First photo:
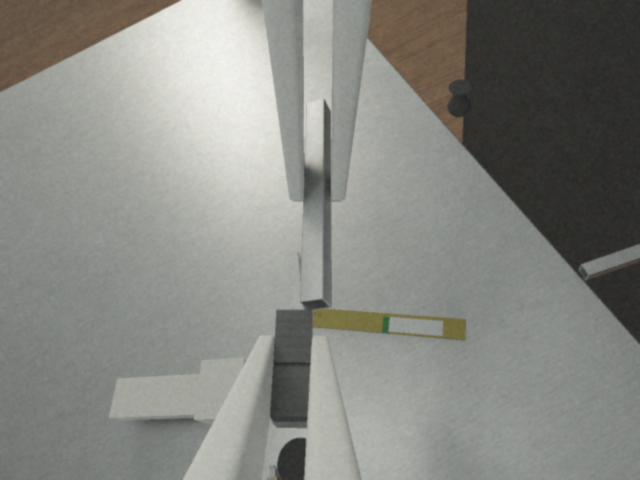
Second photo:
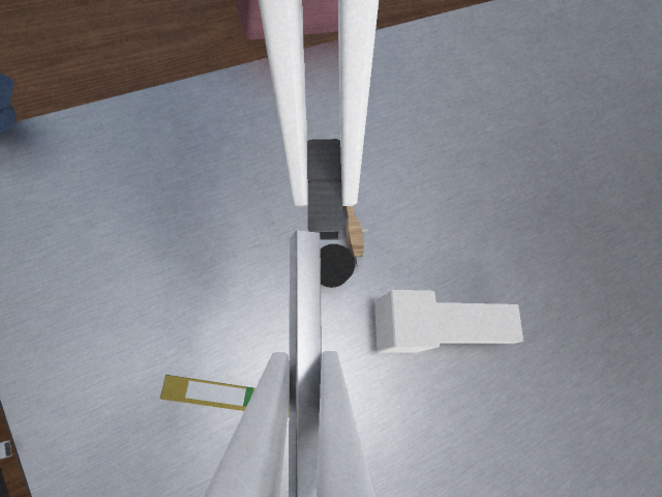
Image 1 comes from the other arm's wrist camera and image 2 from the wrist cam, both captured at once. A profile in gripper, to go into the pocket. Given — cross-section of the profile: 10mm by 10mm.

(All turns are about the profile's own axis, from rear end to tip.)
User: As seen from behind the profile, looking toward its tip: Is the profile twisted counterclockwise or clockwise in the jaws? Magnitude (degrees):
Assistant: Clockwise, 21 deg
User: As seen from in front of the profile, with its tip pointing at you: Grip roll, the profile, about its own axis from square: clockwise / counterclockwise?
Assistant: Counterclockwise
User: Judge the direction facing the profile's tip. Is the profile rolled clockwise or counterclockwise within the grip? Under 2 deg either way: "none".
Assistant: Counterclockwise
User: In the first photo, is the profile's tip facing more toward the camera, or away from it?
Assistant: Toward
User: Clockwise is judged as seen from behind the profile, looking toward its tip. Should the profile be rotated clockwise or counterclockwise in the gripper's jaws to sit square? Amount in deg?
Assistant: Counterclockwise, 21 deg
